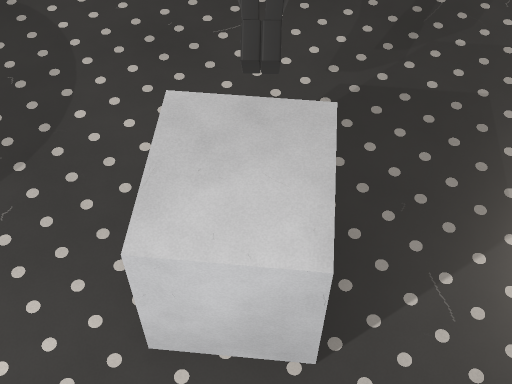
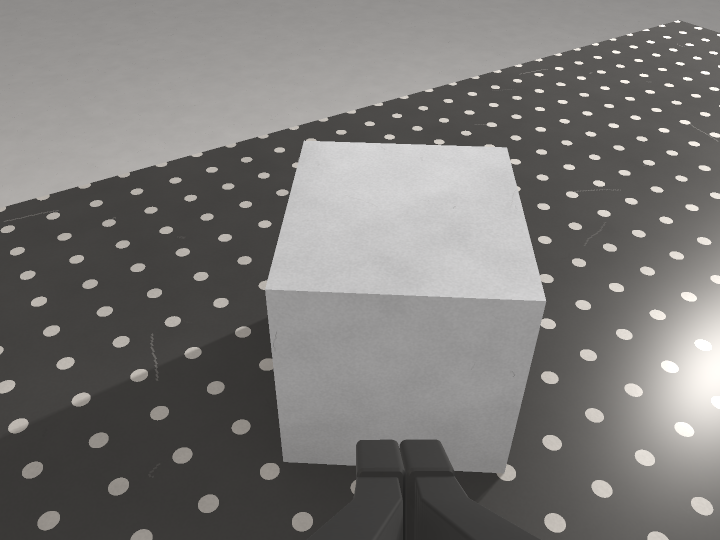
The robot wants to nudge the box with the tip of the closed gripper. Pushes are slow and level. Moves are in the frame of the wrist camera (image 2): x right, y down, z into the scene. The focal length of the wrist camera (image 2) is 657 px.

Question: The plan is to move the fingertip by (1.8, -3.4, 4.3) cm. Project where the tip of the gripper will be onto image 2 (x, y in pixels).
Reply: (455, 320)

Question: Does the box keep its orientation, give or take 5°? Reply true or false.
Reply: false
